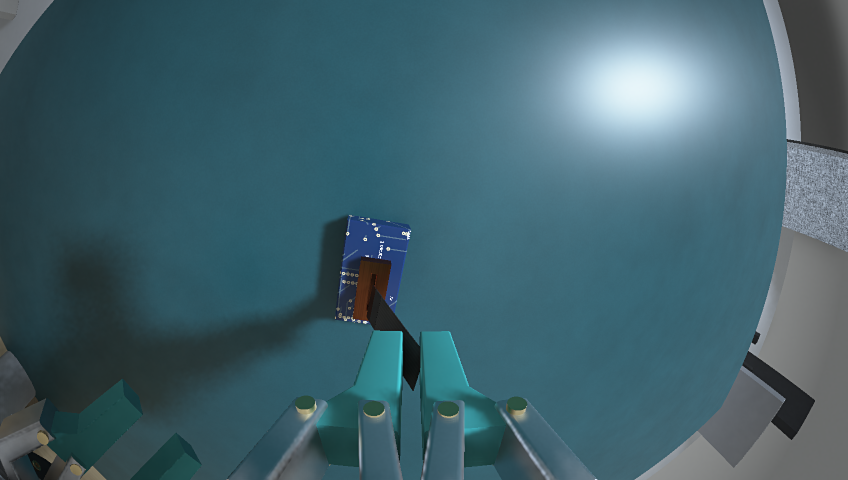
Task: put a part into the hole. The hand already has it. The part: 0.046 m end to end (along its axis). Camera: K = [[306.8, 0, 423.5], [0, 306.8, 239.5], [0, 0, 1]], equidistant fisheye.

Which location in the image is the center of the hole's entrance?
(371, 293)

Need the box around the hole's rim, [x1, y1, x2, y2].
[366, 274, 376, 310]

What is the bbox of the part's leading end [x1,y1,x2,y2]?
[366, 285, 373, 316]

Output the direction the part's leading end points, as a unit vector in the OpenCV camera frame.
[-0.46, -0.32, 0.83]

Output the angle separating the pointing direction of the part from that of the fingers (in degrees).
25.9

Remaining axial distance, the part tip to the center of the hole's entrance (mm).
1.2 mm

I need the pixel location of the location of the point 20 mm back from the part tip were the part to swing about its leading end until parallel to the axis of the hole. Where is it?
(370, 327)

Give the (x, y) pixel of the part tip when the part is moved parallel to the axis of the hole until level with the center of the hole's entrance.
(369, 299)

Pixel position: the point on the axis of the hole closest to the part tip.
(371, 294)

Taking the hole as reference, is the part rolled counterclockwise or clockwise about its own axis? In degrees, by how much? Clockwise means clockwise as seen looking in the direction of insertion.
2.3° clockwise

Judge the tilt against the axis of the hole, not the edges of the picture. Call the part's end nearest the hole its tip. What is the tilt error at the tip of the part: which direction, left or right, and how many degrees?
Left, 18.1°

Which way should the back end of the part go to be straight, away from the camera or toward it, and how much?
Toward the camera, 3.0 degrees.

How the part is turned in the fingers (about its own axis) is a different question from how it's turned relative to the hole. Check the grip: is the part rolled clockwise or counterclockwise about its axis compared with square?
Clockwise

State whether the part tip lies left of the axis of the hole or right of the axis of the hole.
Left

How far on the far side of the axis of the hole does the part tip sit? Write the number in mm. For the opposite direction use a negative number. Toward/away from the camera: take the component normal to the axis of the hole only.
3.2

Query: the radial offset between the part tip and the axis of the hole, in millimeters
3.3
